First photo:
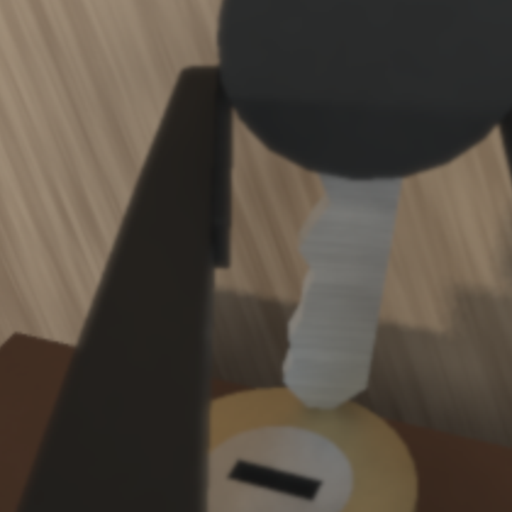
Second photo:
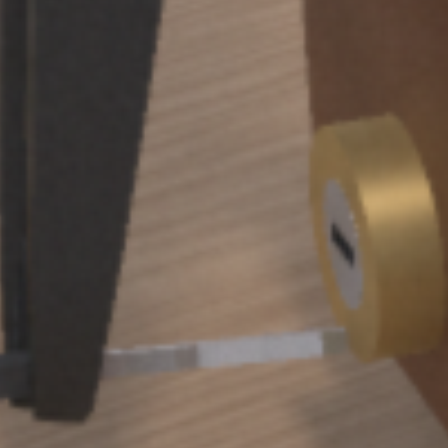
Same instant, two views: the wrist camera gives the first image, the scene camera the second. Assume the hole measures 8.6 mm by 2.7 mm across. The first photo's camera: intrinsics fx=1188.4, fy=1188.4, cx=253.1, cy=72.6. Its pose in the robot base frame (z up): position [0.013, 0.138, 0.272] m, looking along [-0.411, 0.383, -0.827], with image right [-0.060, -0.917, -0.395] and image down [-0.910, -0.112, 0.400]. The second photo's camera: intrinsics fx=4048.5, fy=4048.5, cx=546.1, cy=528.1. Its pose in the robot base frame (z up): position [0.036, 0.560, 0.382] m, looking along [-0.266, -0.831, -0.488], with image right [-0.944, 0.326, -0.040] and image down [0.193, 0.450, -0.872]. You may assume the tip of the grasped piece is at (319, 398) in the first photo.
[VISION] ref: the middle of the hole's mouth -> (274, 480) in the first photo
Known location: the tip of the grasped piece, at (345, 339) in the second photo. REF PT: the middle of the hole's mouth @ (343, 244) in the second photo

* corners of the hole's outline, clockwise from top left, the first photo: (238, 459), (323, 481), (313, 502), (226, 478)
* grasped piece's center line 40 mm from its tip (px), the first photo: (372, 43)
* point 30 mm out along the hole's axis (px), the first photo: (255, 198)
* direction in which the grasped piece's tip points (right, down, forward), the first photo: [-0.08, 0.88, 0.47]
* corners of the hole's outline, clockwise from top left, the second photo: (331, 218), (353, 249), (355, 271), (332, 240)
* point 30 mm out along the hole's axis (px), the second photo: (73, 293)
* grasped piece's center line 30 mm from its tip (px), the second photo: (72, 368)
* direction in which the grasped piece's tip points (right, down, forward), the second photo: [0.98, -0.11, 0.13]
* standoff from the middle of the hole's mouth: 0 mm
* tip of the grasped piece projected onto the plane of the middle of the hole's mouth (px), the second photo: (349, 339)
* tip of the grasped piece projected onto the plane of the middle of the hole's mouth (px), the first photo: (319, 402)
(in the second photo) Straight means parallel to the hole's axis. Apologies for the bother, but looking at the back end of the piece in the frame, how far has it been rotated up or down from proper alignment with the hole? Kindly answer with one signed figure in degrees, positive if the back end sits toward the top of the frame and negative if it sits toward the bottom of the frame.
+5°
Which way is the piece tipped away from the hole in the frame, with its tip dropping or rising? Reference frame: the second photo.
dropping
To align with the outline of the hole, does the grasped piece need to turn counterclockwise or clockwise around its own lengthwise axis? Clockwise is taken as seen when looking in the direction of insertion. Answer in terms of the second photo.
clockwise
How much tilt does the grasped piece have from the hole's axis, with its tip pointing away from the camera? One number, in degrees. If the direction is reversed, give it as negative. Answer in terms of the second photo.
-8
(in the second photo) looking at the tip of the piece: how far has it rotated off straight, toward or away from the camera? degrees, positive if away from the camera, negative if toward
-8°
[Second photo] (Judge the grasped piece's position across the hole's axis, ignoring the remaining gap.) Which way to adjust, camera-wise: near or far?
Near.
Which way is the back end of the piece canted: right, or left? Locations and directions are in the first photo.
It's canted right.
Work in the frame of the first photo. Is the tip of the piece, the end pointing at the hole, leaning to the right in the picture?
No
